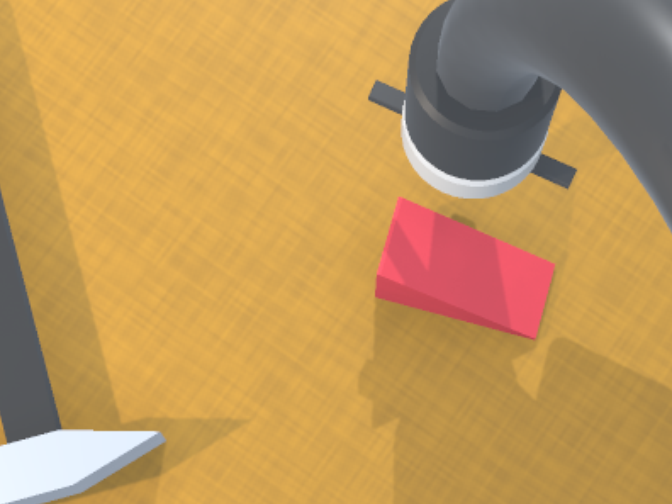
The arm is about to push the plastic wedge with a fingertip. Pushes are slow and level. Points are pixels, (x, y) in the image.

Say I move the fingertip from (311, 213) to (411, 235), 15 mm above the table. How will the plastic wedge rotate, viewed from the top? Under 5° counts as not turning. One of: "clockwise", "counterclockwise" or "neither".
clockwise

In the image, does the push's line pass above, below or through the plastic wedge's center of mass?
Above it

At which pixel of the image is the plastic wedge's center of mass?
(443, 267)

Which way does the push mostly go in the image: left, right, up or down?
right
